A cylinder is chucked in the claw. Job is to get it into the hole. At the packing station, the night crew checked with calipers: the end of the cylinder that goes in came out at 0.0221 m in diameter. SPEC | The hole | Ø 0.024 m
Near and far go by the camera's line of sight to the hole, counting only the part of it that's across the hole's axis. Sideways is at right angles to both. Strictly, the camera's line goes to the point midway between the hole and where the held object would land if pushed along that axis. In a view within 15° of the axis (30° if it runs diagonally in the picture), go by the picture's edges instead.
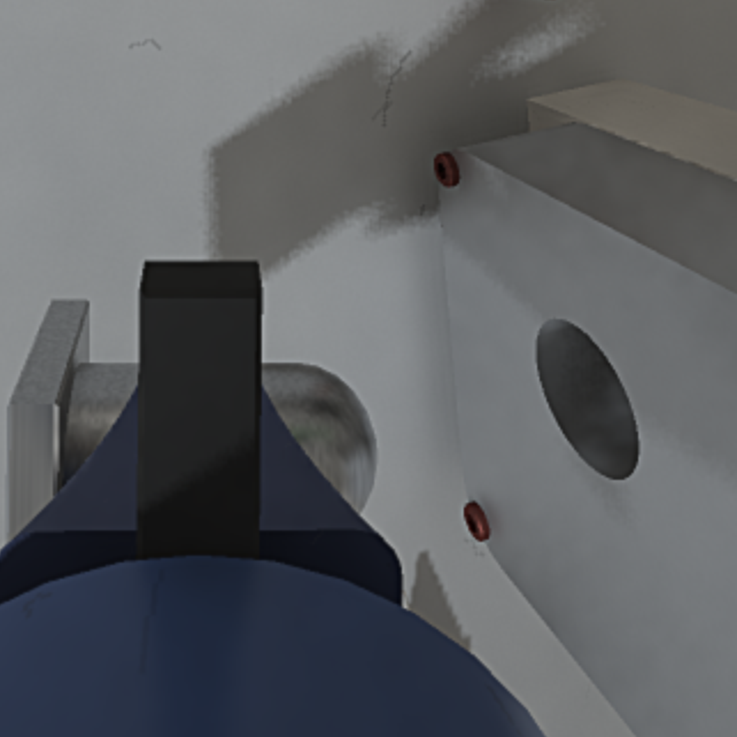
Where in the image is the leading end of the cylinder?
(374, 449)
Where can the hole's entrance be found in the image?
(583, 396)
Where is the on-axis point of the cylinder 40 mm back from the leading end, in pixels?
(96, 449)
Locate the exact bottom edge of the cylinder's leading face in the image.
(376, 467)
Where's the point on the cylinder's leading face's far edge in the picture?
(372, 450)
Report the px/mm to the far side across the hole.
3.2
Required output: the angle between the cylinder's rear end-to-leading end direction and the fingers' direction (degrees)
90°
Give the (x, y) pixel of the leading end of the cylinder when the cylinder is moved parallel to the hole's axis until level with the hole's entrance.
(604, 370)
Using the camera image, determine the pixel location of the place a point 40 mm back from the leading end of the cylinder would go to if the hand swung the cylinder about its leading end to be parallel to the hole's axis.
(99, 543)
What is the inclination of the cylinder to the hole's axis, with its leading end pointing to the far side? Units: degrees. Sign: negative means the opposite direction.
-9
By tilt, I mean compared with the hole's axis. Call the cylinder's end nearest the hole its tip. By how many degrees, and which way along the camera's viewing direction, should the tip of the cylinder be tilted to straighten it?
9° away from the camera
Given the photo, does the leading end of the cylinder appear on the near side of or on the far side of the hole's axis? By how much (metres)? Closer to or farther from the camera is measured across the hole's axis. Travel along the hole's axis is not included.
Near side, 0.0093 m
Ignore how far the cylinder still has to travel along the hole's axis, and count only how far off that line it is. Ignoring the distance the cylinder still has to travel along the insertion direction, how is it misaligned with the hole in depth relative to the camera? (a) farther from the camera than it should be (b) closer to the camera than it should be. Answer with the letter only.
b
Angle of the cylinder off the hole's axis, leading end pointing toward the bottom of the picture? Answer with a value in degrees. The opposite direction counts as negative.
16
